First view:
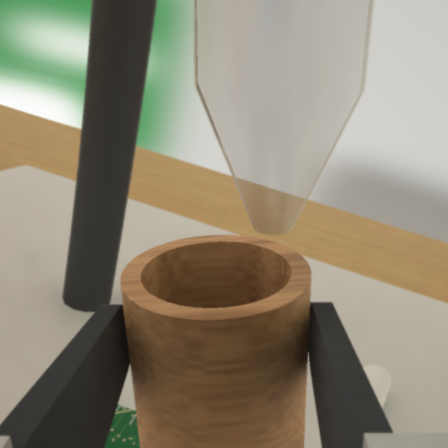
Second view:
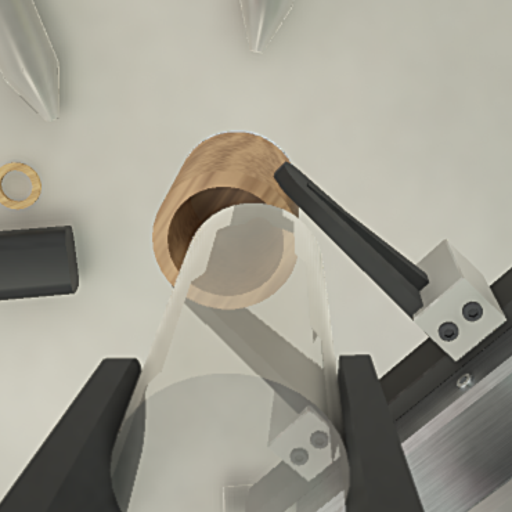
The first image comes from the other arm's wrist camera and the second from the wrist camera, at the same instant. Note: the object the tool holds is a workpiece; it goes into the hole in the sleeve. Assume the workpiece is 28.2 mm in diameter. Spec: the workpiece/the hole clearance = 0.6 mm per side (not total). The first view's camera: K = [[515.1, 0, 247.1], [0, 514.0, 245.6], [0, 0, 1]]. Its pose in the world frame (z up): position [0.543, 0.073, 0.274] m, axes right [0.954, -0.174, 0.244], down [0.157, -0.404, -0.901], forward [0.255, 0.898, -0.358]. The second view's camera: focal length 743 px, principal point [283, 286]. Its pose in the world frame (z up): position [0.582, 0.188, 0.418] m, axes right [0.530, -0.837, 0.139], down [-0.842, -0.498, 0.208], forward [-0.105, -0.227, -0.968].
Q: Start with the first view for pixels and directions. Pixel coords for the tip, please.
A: [272, 228]
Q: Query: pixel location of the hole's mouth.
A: [216, 270]
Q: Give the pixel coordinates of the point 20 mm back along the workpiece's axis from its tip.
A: [277, 118]
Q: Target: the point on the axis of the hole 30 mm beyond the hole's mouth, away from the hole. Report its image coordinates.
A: [210, 115]
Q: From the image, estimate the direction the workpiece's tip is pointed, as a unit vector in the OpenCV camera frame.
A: [-0.02, 0.92, 0.38]
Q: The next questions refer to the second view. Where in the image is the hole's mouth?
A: [225, 242]
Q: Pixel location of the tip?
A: [258, 231]
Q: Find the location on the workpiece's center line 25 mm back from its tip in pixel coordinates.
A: [254, 268]
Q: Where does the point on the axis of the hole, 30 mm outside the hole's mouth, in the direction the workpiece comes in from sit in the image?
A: [213, 292]
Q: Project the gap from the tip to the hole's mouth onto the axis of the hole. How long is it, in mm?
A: 10 mm
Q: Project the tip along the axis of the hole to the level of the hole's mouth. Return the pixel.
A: [260, 218]
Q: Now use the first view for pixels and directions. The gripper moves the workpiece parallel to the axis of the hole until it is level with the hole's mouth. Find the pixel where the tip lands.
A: [272, 274]
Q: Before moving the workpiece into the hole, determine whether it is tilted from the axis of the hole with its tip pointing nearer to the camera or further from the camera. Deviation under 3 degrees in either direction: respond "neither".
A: neither
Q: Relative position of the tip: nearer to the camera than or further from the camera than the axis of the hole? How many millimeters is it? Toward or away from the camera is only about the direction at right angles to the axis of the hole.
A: 2 mm nearer
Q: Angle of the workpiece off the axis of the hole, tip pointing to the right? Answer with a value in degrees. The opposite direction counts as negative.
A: -2
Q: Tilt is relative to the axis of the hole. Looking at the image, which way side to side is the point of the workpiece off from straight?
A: Left
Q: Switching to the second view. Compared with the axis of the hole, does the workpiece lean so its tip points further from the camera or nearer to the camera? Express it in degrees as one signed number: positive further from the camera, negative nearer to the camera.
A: 2
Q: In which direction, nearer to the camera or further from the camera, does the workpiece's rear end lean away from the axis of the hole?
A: nearer
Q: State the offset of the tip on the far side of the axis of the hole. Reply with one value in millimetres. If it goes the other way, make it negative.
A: -8
